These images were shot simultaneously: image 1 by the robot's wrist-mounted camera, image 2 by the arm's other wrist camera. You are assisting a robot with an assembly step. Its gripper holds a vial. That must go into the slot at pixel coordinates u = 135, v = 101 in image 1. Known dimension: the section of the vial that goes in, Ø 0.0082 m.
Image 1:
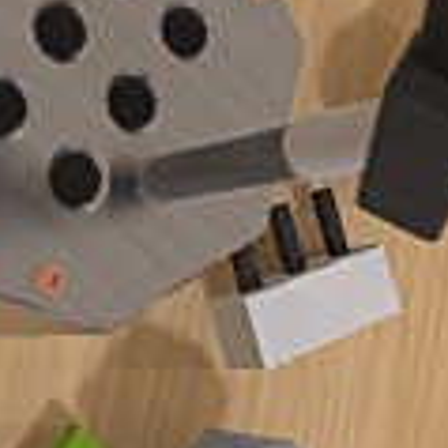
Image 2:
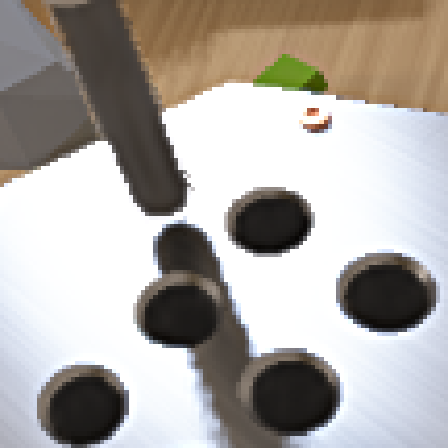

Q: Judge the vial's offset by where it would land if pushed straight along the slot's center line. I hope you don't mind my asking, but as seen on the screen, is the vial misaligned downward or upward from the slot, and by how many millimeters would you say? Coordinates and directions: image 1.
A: Downward, 13 mm
